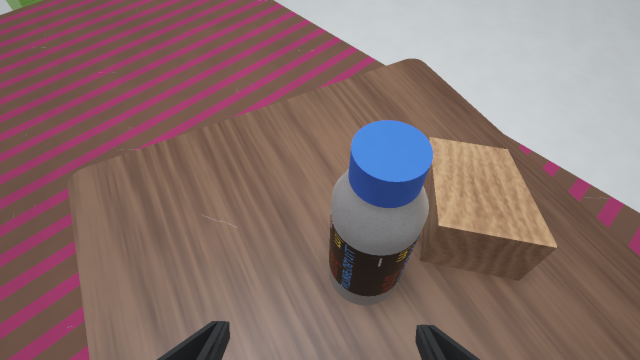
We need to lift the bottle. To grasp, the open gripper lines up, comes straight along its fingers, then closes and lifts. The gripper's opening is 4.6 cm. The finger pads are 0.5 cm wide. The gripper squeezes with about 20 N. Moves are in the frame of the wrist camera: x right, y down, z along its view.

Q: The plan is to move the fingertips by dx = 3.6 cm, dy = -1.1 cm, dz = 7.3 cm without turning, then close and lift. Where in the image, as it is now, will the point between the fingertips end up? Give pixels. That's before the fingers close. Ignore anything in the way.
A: (400, 240)

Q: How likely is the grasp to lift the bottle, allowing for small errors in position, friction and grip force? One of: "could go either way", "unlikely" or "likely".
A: unlikely
